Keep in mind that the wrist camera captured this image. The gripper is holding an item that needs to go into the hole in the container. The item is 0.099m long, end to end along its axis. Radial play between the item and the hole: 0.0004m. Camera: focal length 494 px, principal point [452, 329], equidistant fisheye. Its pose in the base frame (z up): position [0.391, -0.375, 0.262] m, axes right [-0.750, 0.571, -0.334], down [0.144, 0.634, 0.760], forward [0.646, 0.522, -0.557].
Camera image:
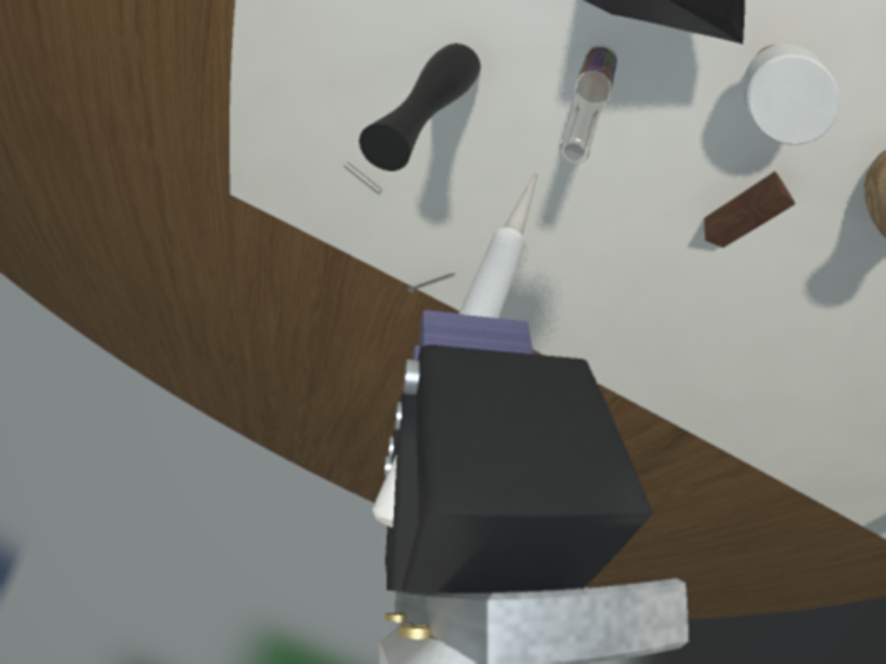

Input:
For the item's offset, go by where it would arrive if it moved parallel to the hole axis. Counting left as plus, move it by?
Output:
-8.4 mm

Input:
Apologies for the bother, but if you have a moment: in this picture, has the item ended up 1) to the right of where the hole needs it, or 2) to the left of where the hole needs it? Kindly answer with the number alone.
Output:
2

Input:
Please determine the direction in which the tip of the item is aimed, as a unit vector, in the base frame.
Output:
[0.00, 0.00, -1.00]

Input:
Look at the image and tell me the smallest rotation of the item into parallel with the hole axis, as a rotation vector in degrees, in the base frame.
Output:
[0, 0, 0]

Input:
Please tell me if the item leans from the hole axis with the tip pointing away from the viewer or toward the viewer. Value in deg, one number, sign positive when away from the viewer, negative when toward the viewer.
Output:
0.0

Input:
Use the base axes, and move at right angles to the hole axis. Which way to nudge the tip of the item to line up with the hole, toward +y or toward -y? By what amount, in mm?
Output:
6.9 mm +y

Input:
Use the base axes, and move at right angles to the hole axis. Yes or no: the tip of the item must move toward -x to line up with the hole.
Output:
yes

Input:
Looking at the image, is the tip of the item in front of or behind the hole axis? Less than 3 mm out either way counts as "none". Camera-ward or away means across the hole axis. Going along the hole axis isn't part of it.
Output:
none

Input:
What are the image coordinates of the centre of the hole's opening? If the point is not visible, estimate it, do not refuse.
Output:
[574, 151]

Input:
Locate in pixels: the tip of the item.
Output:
[536, 173]

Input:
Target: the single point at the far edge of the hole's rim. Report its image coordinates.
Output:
[571, 159]

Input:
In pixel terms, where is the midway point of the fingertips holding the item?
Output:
[466, 340]

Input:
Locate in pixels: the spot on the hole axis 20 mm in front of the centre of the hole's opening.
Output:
[563, 187]

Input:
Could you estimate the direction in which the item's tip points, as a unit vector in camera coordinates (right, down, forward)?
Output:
[0.33, -0.76, 0.56]

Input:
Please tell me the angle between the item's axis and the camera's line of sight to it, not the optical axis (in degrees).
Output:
35.7

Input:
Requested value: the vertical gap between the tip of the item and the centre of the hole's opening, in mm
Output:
20.2

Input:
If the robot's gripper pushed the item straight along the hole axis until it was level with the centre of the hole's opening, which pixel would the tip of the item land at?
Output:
[549, 139]
